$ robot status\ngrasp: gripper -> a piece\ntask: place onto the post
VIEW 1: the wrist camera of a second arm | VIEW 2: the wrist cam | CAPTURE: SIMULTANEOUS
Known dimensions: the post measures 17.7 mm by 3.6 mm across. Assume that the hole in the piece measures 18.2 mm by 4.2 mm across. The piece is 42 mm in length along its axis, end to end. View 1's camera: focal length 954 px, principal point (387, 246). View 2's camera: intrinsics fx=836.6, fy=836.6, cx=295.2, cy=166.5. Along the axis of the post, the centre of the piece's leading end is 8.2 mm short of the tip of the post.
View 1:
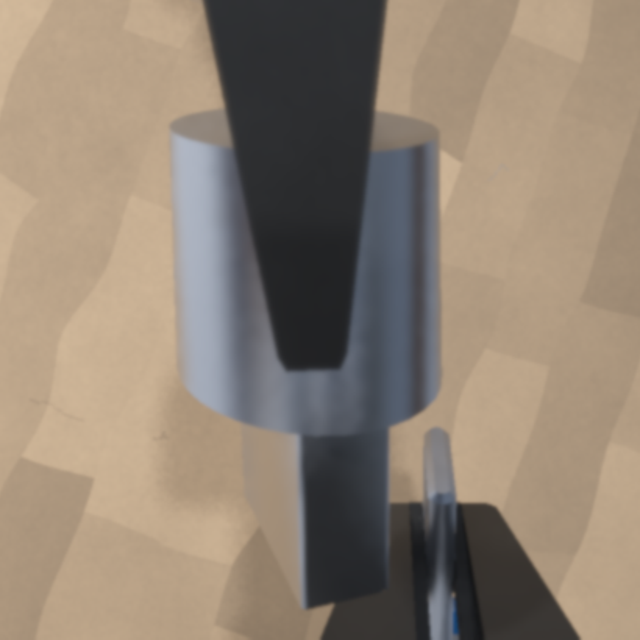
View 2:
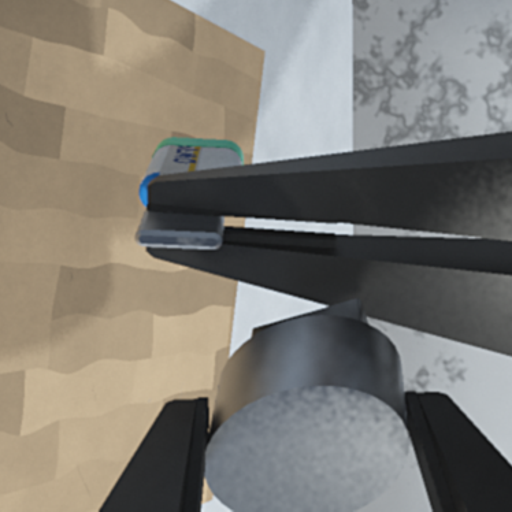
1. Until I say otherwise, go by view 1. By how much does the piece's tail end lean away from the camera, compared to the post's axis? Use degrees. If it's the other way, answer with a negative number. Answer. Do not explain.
5.1
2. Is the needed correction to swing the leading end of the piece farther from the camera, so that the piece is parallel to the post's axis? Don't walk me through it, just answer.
yes
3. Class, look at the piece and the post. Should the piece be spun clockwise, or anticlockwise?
clockwise
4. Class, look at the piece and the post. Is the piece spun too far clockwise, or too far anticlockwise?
anticlockwise
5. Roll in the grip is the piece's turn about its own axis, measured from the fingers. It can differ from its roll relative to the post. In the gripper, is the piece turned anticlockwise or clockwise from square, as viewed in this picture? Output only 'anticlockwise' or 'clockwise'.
anticlockwise
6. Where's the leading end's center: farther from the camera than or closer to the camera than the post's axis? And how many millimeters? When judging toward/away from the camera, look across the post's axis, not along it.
closer, 27.5 mm
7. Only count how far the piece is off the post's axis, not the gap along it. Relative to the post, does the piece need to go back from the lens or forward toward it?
Back from the lens, 27.5 mm.
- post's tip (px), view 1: (439, 458)
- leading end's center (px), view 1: (310, 538)
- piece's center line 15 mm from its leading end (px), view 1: (307, 402)
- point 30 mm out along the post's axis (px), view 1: (444, 244)
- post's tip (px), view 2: (178, 241)
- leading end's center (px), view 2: (311, 331)
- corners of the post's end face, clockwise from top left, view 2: (139, 235), (216, 238), (216, 247), (139, 243)
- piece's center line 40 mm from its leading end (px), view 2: (305, 449)
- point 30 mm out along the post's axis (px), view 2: (162, 304)
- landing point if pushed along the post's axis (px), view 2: (309, 313)
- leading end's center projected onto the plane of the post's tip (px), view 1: (312, 604)
